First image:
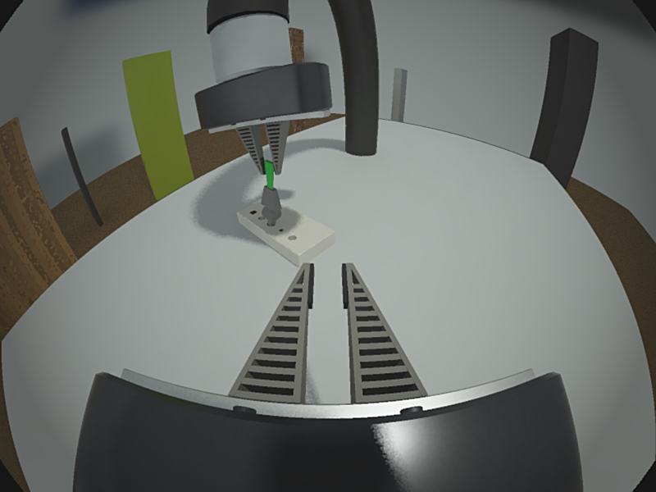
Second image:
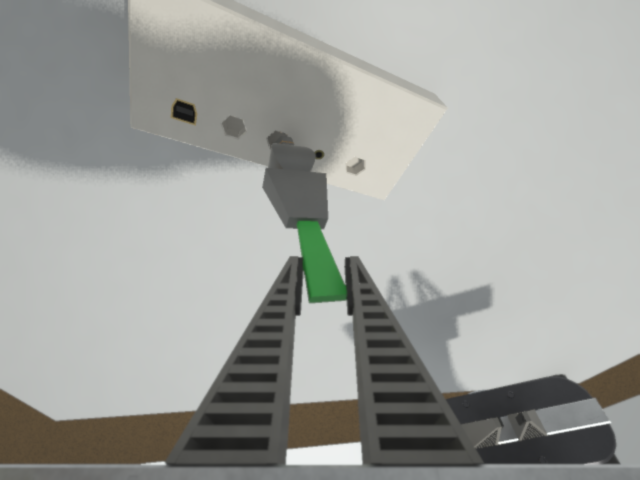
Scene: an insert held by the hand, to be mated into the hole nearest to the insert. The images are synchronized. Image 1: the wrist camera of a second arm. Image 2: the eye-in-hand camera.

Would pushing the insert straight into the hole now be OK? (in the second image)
Not yet. Tilt the insert's tail end 8° left and 3° to the near side, pivoting on its tip. Twist it 7° clockwise, as seen from its tail end. Move the insert 3 mm left and 1 mm to the near side. Then slide it straight in.
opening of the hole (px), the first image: (271, 223)
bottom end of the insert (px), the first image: (272, 224)
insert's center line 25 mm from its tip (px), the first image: (271, 207)
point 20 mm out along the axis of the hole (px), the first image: (268, 209)
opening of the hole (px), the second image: (278, 141)
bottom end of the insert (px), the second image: (284, 144)
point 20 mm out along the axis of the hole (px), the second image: (278, 165)
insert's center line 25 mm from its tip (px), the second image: (293, 177)
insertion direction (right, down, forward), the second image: [-0.11, -0.71, 0.69]
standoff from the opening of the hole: 1 mm
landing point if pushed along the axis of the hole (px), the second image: (284, 143)
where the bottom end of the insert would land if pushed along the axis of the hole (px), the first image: (272, 224)
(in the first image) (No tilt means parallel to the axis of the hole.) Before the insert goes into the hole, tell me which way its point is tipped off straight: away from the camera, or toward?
Away
